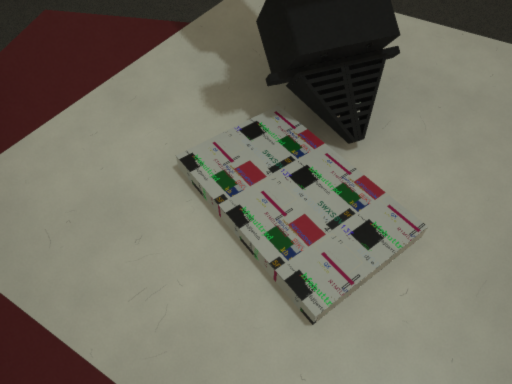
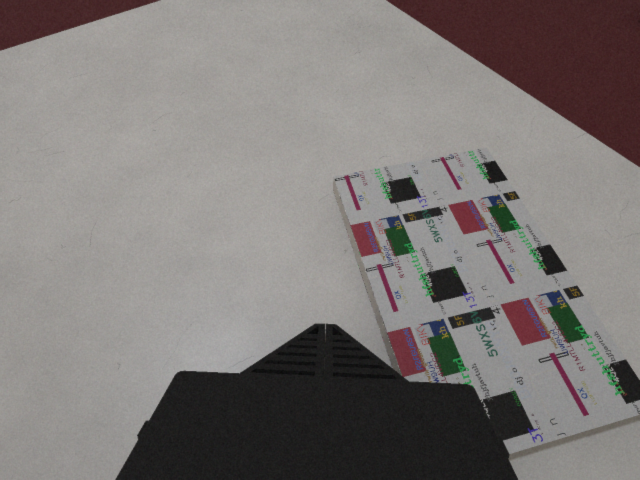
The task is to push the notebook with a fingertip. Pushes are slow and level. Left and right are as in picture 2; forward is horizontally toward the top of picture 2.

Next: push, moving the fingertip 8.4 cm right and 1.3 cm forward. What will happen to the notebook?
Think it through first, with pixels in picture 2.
The push goes from (325, 331) to (512, 303).
In picture 2, it goes mostly right.
The center of mass is at (463, 277).
The push's line passes below the center of mass.
Pushing right, below the center of mass, turns it counterclockwise.
Answer: It slides, and turns counterclockwise by about 35° (seen from above).
